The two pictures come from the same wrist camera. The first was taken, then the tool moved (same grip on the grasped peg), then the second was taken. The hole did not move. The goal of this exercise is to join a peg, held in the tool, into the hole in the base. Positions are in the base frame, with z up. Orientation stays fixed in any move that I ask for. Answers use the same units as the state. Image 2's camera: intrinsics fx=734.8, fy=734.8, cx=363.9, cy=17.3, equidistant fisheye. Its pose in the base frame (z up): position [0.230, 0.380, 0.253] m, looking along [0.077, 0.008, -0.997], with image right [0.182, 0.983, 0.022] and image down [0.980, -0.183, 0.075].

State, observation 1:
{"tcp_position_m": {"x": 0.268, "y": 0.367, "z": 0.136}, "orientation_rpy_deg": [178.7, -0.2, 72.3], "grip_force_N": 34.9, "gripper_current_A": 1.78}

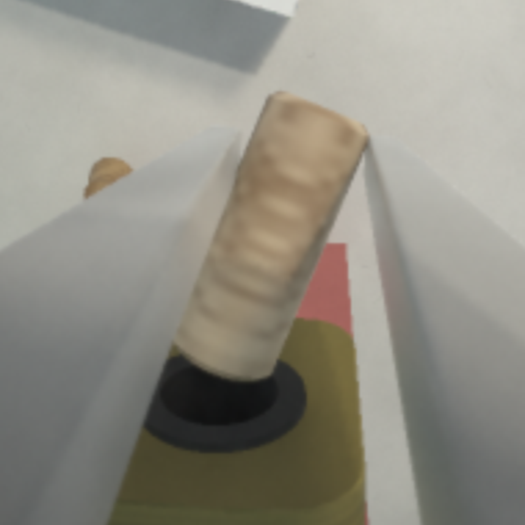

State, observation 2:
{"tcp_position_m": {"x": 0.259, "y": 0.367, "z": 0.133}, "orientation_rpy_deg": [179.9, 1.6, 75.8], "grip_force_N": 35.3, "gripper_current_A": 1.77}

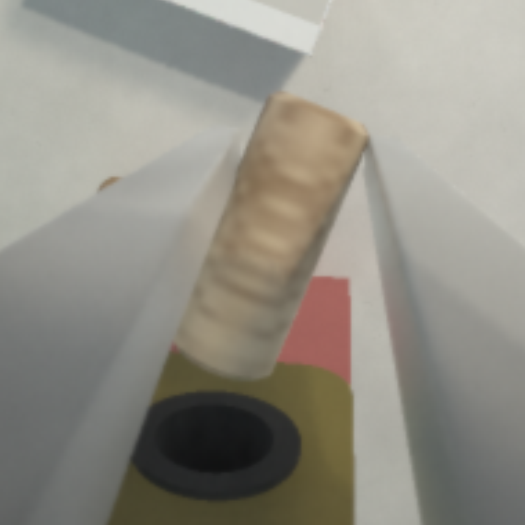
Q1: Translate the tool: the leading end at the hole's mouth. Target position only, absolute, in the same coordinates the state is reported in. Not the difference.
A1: {"x": 0.272, "y": 0.364, "z": 0.138}
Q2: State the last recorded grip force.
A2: 35.3 N
